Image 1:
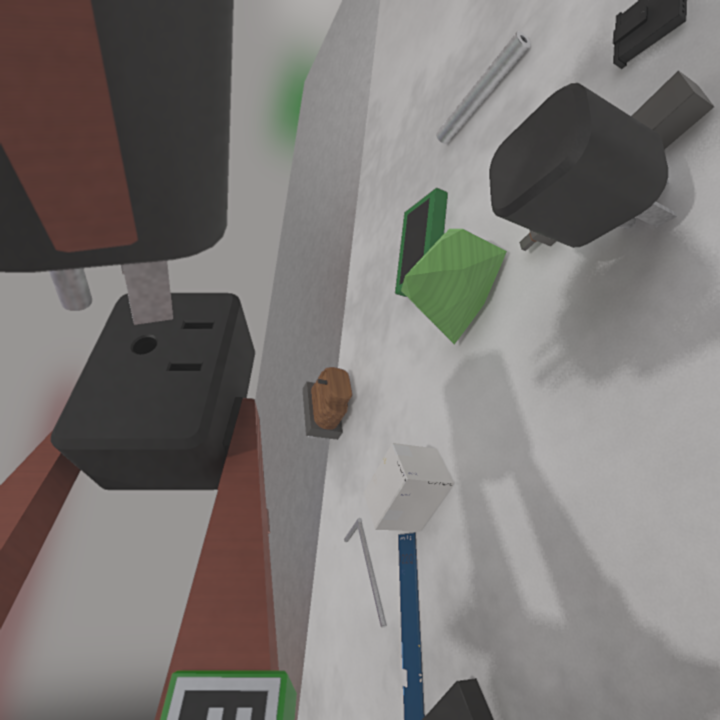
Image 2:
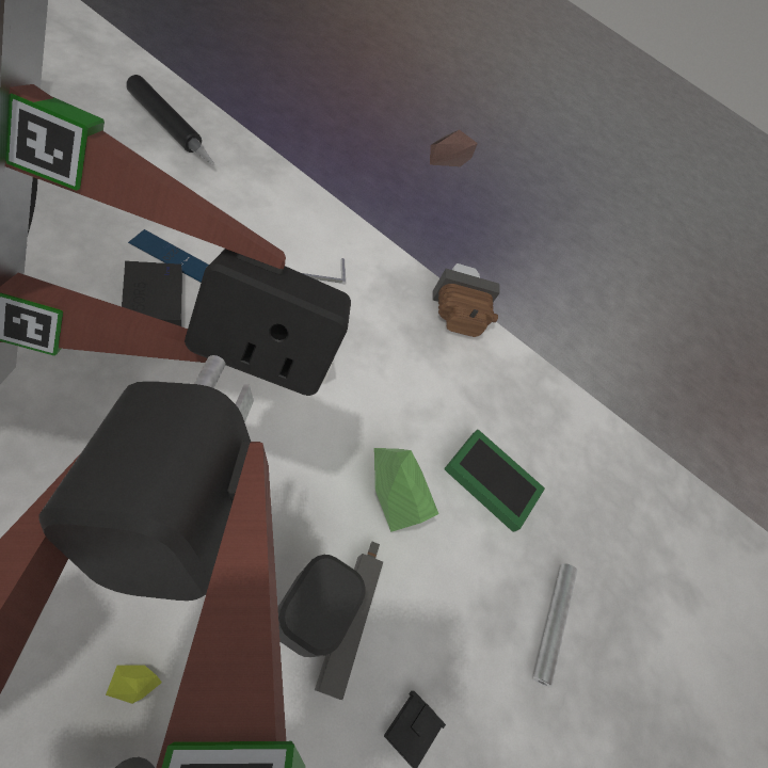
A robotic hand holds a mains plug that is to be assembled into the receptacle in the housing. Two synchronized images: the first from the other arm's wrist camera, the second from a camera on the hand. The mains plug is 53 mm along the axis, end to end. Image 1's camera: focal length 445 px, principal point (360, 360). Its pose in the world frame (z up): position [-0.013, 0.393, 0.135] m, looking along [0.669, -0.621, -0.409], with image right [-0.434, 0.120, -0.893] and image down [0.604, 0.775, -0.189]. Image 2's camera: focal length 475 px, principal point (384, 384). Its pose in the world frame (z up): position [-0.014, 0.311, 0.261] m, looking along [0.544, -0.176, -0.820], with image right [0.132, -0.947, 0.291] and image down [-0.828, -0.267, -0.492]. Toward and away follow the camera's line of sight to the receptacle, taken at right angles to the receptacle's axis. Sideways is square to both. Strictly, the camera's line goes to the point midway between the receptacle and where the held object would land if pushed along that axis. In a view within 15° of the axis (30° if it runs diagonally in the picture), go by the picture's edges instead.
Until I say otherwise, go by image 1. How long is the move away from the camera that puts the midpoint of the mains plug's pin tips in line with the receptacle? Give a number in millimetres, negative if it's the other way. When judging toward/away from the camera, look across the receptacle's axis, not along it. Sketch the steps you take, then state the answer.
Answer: Image 1: leading end at (115, 298), receptacle at (169, 344)
Image 2: leading end at (222, 376), receptacle at (272, 348)
Let g be the gap along the axis, d the offset away from image 1's camera, and s the offset to the right in image 1
s ≈ -4.8 mm
In image 1 it looks 11.1 mm out along the axis: 0.72 g + 0.7 d + 0.02 s = 11.1
In image 2 it looks 12.3 mm out along the axis: 0.5 g - 0.5 d + 0.7 s = 12.3
Solving: g = 23.3 mm, d = -8.0 mm
Answer: 8.0
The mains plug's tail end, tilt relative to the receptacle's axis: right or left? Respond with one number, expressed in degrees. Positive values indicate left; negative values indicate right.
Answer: -12
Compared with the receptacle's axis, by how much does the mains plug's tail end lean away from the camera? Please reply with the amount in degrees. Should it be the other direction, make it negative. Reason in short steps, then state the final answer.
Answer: Leading end at (115, 298)
10 mm back along its center line: (105, 254)
If it were straight, that would be at (88, 252)
The difference has a component of 5.4 px toward the camera
At about 3.62 px/mm, that's 5.4 / 3.62 = 1.5 mm
Its tail end leans asin(1.5 / 10) = 9° that way, so its leading end points away from the camera
Answer: -9
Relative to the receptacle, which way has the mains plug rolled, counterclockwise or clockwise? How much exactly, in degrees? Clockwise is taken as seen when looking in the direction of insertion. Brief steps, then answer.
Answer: Across its leading end, its midline runs from (61, 305) to (164, 292)
Matched to the receptacle, that would run from (65, 289) to (163, 306)
So it's rolled about 26° counterclockwise
Answer: Counterclockwise, 26°
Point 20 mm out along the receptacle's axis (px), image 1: (135, 278)
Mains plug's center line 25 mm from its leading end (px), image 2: (186, 450)
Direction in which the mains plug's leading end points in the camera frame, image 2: [0.10, -0.70, 0.70]
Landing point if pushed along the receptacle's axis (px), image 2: (243, 338)
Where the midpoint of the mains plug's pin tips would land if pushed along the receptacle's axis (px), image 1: (161, 376)
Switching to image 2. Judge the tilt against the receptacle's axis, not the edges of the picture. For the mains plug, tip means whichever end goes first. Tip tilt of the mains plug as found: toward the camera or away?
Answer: As found, the tip is tilted 15° toward the camera.
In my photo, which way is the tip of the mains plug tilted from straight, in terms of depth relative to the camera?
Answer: Toward the camera
